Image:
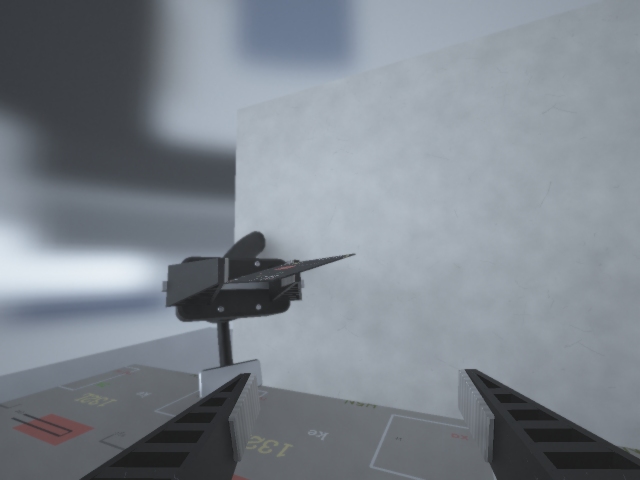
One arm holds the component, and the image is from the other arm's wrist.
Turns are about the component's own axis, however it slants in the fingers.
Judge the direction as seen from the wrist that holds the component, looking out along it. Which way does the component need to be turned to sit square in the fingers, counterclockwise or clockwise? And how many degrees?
counterclockwise, 16.0 deg
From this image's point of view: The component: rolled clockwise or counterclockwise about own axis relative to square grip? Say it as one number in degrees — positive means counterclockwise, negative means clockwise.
16.0
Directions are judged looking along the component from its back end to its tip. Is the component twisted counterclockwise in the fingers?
no
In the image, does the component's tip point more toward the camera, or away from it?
toward
